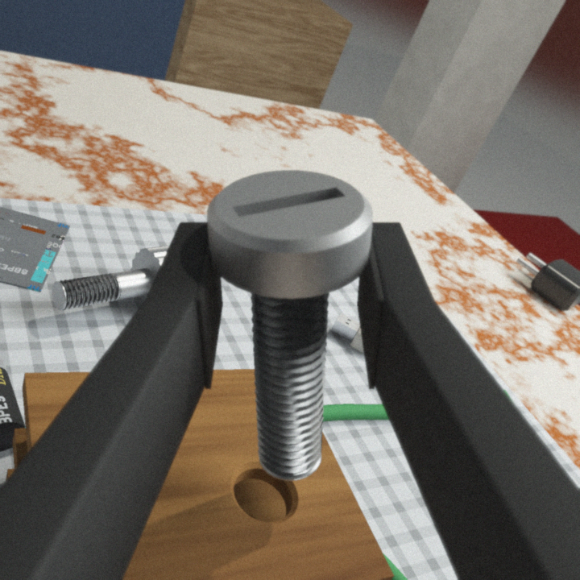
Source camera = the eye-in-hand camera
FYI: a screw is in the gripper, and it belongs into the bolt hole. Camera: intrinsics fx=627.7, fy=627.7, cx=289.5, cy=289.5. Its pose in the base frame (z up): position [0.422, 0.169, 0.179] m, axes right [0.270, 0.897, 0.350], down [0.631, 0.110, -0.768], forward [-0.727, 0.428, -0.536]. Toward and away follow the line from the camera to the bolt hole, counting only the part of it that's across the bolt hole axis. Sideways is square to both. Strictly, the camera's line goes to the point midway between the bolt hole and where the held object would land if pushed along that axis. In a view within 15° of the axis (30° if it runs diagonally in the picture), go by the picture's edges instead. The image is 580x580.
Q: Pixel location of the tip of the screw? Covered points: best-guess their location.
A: [289, 456]
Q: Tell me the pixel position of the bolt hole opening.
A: [264, 491]
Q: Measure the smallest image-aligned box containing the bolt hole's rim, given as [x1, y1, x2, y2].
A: [235, 465, 293, 519]
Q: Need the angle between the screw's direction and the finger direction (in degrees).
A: 90 degrees
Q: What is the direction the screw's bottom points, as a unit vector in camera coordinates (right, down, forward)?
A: [0.00, 0.81, 0.58]
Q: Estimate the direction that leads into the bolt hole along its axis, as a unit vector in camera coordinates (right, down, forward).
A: [-0.35, 0.77, 0.54]
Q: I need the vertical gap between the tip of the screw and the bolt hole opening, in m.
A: 0.0165 m
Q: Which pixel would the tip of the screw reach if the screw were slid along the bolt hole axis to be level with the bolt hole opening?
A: [267, 495]
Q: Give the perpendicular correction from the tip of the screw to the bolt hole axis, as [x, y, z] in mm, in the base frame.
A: [-1.4, -0.5, 0.0]
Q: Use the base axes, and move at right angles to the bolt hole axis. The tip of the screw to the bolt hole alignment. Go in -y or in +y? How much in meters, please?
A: -y, 0.0005 m
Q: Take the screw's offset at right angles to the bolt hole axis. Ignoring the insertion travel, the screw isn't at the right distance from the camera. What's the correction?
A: Move it farther from the camera.
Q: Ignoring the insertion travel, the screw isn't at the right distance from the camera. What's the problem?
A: It's too close to the camera.
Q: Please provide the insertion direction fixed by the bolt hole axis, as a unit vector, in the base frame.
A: [0.00, 0.00, -1.00]
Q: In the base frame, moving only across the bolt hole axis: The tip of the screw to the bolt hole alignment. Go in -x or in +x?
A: -x
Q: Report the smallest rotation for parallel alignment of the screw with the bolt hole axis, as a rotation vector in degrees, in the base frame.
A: [-20, 5, 0]
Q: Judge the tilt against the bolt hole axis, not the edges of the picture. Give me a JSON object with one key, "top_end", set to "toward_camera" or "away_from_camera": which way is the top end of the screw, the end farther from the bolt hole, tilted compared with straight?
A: {"top_end": "toward_camera"}
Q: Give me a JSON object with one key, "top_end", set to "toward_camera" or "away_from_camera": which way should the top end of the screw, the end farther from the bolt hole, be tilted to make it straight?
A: {"top_end": "away_from_camera"}
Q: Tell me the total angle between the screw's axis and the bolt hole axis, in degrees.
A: 21 degrees
